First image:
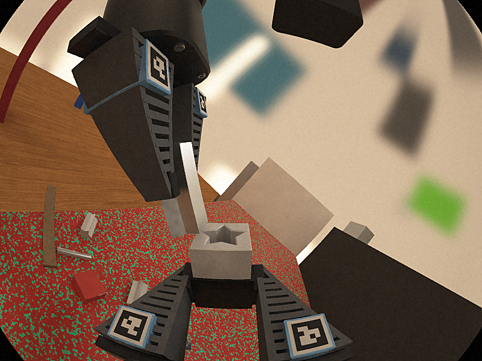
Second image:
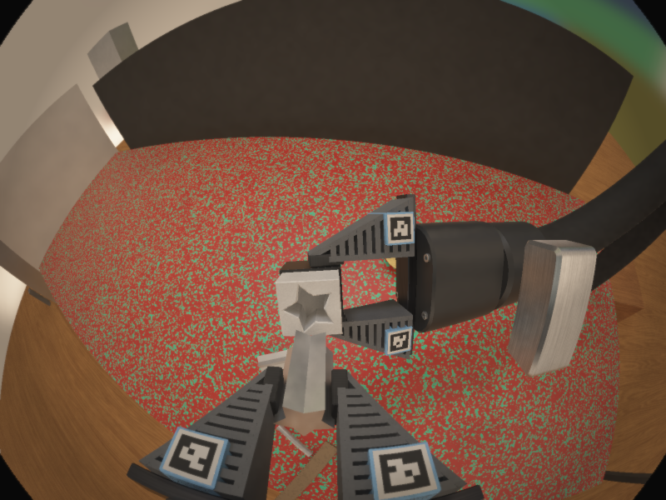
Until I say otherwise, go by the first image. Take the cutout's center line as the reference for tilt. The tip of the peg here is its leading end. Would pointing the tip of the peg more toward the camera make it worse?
Yes

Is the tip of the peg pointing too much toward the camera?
Yes

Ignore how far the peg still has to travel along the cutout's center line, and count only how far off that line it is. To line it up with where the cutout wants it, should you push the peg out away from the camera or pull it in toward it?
Pull in

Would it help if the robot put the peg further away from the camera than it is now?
No

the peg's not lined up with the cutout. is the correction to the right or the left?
to the right

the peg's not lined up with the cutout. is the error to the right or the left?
to the left

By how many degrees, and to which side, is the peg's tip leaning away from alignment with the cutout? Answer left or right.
10 degrees, right

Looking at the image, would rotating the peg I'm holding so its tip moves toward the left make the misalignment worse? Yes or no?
No

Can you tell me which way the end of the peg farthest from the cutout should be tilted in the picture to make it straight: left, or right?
Right

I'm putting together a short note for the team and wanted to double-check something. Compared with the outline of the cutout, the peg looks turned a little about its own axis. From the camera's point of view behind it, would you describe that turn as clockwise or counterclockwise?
Counterclockwise

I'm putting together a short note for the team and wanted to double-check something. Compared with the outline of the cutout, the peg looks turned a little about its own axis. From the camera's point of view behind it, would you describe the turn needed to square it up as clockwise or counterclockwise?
Clockwise
